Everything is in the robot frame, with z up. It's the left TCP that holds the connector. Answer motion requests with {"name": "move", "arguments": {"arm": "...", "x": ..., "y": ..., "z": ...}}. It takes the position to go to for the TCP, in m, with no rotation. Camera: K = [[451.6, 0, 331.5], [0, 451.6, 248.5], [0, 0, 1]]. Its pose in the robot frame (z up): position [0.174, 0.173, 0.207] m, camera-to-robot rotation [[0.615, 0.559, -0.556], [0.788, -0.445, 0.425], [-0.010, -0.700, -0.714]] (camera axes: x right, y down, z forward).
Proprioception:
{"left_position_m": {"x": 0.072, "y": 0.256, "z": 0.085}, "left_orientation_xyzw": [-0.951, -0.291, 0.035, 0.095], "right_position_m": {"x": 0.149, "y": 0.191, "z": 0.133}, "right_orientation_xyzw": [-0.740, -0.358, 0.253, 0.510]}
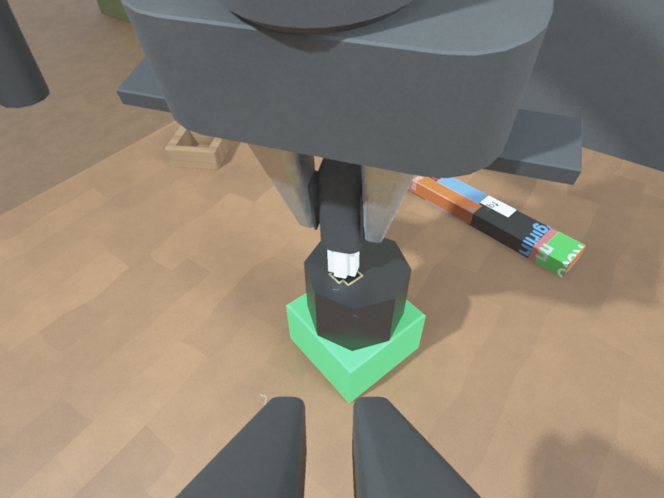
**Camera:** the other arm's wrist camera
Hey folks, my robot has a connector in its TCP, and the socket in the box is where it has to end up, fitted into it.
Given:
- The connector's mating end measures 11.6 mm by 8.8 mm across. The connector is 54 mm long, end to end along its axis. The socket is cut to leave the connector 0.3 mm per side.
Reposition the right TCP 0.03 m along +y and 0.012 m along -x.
{"name": "move", "arguments": {"arm": "right", "x": 0.137, "y": 0.221, "z": 0.133}}
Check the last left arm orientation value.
[-0.951, -0.291, 0.035, 0.095]
